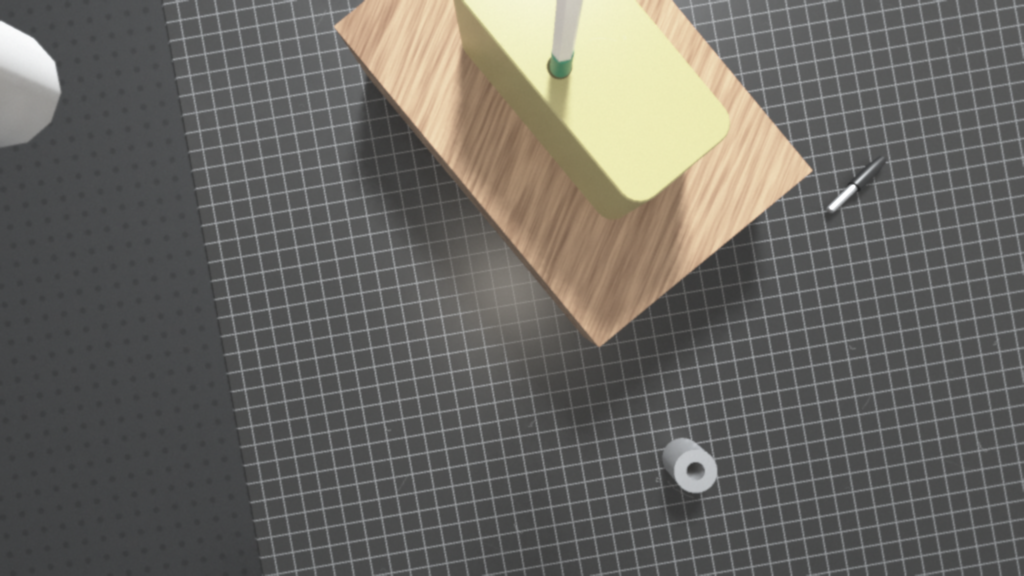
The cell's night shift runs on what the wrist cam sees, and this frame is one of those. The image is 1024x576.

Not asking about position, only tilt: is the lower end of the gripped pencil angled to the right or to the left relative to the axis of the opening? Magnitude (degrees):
2° right

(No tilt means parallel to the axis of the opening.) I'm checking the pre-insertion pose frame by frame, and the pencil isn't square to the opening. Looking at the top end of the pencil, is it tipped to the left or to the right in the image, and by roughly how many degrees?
To the left, about 2°

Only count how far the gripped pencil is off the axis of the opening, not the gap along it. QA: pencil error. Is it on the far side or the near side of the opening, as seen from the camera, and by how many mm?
Near side, 1 mm

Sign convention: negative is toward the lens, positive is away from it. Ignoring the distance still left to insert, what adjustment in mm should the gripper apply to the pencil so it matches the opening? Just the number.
1

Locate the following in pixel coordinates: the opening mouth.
(559, 66)

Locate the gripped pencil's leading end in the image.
(560, 67)

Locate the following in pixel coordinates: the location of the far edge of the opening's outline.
(562, 53)

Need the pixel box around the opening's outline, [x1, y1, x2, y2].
[546, 53, 572, 79]

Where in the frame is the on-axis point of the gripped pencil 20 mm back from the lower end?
(564, 39)

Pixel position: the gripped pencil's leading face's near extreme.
(558, 75)

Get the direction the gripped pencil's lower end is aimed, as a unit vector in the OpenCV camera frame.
[0.04, 0.00, 1.00]

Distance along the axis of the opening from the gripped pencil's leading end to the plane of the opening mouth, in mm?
1 mm

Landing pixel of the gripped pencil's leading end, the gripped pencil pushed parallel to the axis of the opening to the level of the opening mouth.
(560, 69)

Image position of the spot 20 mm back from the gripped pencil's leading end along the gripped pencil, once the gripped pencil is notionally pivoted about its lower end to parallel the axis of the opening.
(567, 39)

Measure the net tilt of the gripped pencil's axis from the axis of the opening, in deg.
2
